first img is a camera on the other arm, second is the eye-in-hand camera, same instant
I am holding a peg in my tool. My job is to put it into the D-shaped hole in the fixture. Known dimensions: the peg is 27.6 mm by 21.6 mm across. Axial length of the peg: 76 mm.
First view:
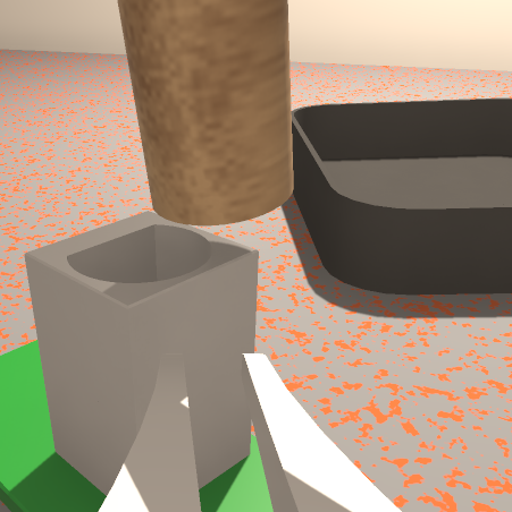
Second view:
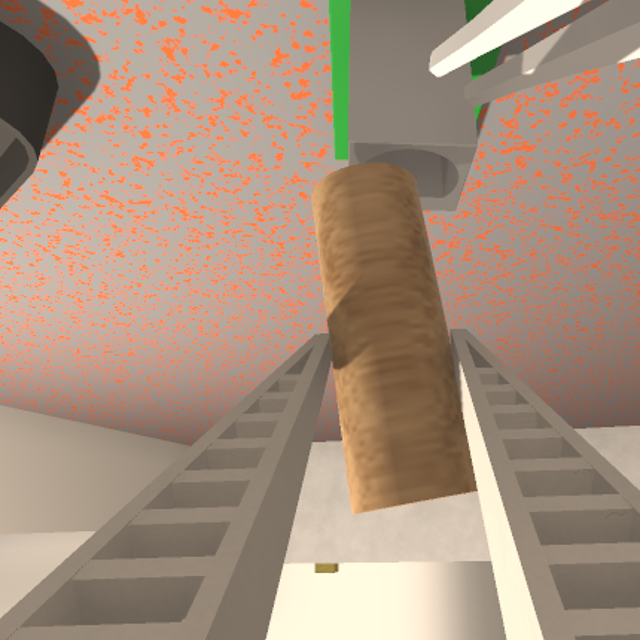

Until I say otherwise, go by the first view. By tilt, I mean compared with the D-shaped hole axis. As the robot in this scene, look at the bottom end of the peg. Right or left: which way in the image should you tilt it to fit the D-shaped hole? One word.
left
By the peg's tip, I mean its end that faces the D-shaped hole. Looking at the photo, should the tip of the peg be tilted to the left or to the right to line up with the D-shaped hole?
To the left.
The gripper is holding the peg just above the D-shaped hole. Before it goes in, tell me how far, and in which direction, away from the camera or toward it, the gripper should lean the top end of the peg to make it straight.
6 degrees, away from the camera
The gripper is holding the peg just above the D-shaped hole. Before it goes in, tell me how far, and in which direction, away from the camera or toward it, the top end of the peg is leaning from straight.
6 degrees, toward the camera
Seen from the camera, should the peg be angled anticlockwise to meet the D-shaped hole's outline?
No
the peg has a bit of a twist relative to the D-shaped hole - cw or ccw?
ccw
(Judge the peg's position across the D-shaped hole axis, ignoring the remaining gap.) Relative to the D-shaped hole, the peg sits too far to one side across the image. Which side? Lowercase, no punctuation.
right
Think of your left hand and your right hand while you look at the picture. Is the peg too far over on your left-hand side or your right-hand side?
It's too far over on the right-hand side.
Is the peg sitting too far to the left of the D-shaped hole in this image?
No
